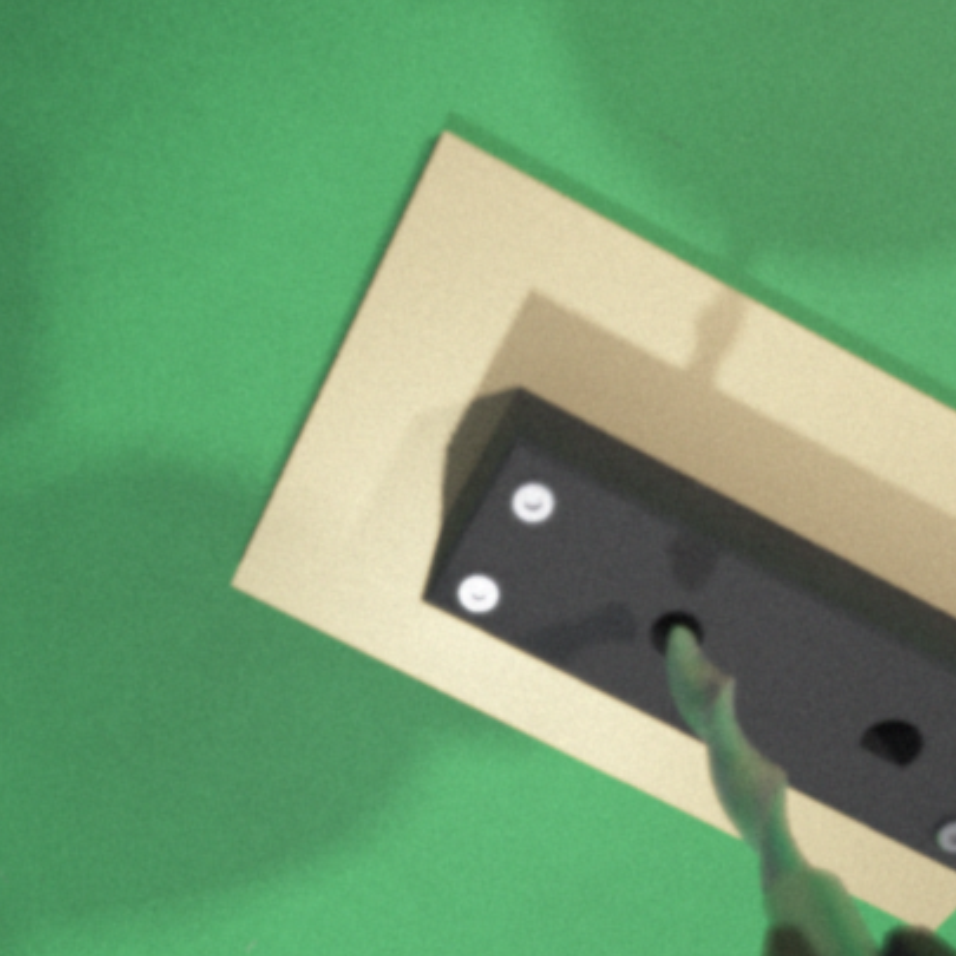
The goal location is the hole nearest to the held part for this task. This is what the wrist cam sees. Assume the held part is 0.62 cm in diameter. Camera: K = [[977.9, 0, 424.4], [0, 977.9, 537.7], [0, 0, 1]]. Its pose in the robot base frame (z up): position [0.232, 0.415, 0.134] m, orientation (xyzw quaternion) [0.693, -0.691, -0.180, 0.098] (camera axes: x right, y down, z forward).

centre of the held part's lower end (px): (685, 650)
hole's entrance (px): (676, 634)
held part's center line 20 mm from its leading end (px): (739, 763)
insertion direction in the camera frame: [0.11, -0.39, 0.92]
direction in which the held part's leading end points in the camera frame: [0.00, -0.41, 0.91]
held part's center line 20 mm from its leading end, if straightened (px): (713, 758)
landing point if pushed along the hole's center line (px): (674, 610)
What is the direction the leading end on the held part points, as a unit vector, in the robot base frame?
[0.02, 0.11, -0.99]
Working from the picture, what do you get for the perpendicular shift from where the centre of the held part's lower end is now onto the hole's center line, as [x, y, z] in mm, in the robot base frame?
[-3.2, -0.4, 0.0]
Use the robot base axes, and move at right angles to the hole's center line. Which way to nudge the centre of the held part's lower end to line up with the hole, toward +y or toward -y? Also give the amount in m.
0.000 m
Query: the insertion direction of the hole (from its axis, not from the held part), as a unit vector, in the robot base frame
[0.00, 0.00, -1.00]
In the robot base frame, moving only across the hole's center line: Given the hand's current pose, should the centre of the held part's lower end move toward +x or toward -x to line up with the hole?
-x
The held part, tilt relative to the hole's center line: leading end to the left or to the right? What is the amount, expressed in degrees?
6 deg left
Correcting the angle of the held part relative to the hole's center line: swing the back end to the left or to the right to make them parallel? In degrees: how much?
6 deg left
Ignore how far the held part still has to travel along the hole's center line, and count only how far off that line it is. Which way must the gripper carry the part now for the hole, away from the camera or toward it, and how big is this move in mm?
Away from the camera, 3 mm.
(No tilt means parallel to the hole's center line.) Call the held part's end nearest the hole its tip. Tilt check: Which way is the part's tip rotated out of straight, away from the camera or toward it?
The tip is rotated 3° toward the camera.
